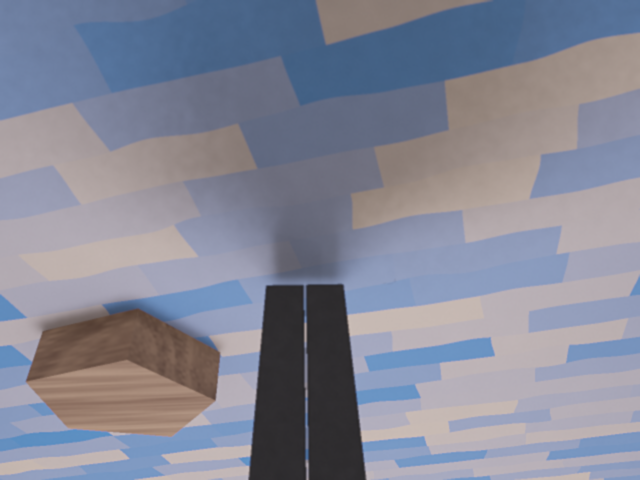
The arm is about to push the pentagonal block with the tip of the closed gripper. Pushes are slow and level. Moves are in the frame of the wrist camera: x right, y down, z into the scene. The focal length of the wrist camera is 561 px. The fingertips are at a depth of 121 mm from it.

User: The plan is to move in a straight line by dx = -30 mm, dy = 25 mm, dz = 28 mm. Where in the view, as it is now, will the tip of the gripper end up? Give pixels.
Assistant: [194, 389]

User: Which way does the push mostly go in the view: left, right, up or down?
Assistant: left

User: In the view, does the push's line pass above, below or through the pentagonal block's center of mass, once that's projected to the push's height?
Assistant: Below it

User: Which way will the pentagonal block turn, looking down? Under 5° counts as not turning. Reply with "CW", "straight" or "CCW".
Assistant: CW

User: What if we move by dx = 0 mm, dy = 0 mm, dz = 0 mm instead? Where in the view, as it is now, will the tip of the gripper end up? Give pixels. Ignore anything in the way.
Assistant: [303, 306]

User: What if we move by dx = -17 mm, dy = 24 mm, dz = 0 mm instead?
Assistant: [224, 416]

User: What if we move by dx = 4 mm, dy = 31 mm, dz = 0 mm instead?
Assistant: [322, 450]
